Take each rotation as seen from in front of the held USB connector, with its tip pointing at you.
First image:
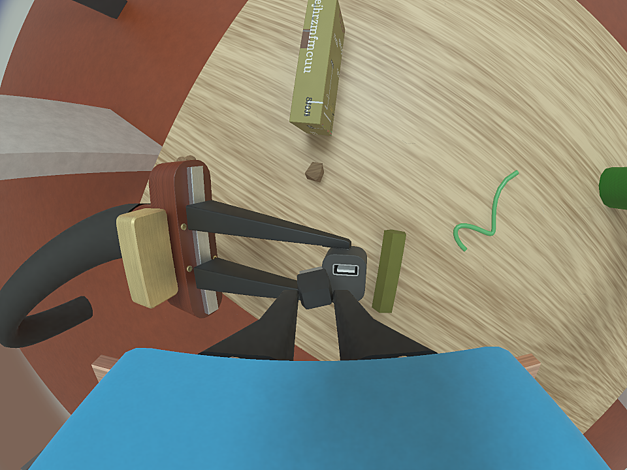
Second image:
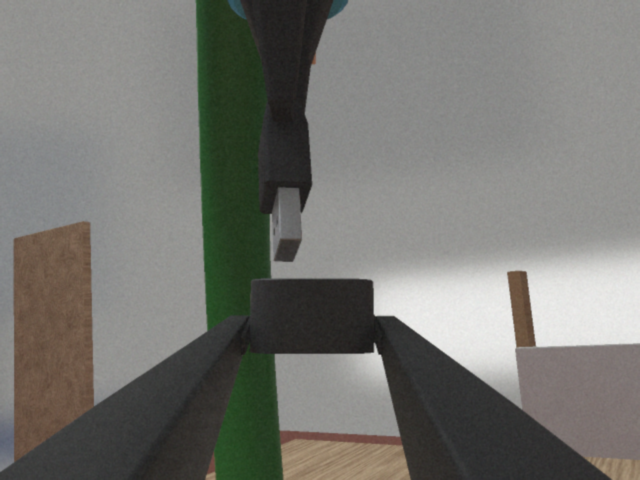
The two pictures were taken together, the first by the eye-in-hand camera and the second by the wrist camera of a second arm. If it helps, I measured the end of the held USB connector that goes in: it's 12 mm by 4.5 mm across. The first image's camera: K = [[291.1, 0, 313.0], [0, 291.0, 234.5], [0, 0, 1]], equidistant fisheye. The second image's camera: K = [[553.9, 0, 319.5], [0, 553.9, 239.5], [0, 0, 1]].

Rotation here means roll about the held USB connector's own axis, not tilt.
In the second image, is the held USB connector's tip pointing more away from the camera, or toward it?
toward
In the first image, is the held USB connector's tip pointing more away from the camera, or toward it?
away
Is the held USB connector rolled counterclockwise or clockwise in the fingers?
clockwise
